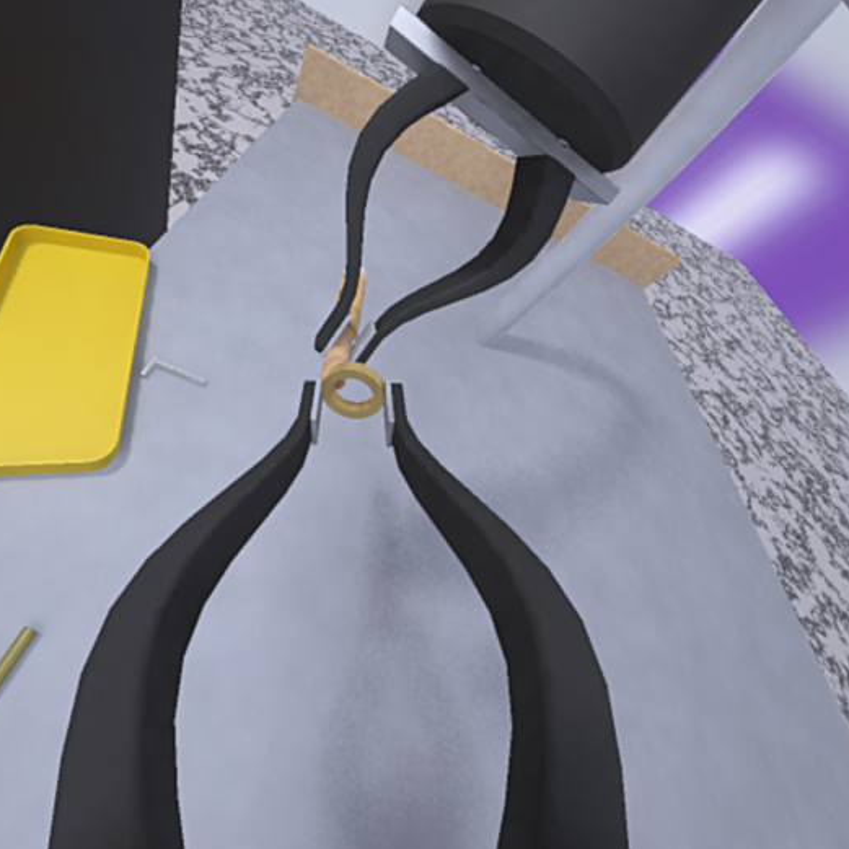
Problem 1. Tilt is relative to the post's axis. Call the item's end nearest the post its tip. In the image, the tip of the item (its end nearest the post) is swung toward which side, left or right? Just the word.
right
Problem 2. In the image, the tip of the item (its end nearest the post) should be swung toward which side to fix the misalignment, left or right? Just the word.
left
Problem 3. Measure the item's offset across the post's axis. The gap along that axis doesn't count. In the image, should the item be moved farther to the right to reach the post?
No
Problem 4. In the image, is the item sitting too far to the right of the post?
Yes
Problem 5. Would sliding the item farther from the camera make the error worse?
No
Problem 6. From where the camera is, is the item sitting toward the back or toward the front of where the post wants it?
front
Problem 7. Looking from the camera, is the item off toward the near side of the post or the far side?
Near side
